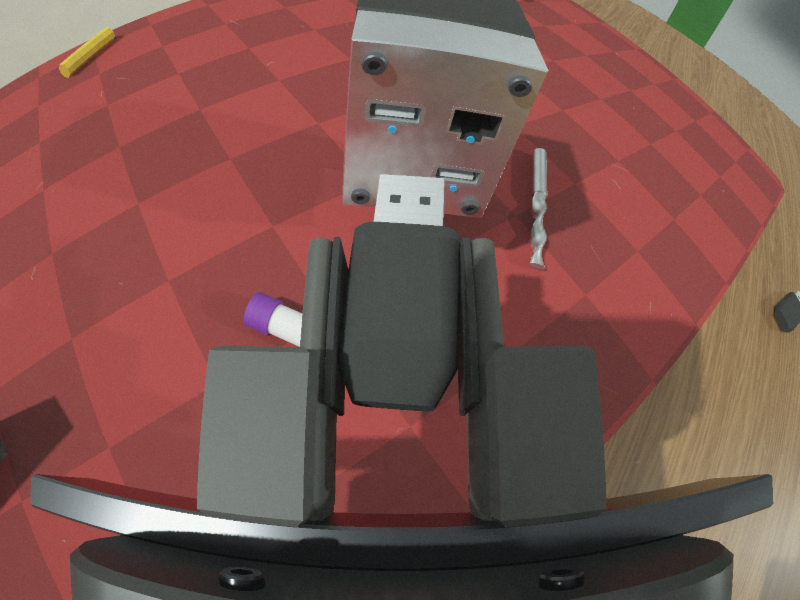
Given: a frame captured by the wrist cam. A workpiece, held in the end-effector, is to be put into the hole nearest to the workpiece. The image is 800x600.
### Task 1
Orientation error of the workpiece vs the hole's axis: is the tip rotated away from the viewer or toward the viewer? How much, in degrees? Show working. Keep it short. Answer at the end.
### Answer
If it were straight, the workpiece would be seen about 47° from end-on
It's seen about 52° from end-on
Its rear end leans 52 - 47 = 5° away from the viewer, so its tip points toward the viewer
=> Toward, 5 degrees
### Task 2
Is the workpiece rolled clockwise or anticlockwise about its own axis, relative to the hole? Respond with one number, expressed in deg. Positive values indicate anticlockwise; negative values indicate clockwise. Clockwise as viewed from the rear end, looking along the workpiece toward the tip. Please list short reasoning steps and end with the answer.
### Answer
Across its tip, its midline runs from (380, 180) to (443, 184)
Matched to the hole, that would run from (380, 178) to (443, 187)
So it's rolled about 8° anticlockwise
=> 8
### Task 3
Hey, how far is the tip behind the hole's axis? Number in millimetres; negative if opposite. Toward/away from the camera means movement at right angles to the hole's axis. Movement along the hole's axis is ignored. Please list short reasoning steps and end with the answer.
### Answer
Tip at (411, 182), hole at (395, 113)
Gap along the axis ≈ 29.1 mm
Pushed straight in, it lands at (411, 95)
Its miss has a component of 18.4 px toward the viewer
Scale that way ≈ 3.27 px/mm
Offset = 18.4 / 3.27 = 5.6 mm
=> -5.6
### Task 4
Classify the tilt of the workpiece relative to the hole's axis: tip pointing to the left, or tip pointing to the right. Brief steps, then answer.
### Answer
Tip at (411, 182)
30 mm back along its center line: (399, 334)
If it were straight, that would be at (412, 328)
The difference has a component of 13.1 px to the left
At about 6.45 px/mm, that's 13.1 / 6.45 = 2.0 mm
Its rear end leans asin(2.0 / 30) = 4° that way, so its tip points to the right
=> Right
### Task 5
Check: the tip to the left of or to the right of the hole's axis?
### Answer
Right
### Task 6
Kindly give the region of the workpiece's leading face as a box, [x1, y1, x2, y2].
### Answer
[379, 173, 444, 192]
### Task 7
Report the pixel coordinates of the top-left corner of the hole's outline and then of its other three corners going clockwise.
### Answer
(370, 102), (421, 108), (418, 123), (368, 118)
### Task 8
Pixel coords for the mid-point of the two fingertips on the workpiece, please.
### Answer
(401, 256)
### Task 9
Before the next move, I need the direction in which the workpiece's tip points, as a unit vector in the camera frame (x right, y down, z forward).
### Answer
[0.08, -0.93, 0.37]
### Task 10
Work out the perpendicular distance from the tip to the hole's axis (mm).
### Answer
6.8 mm
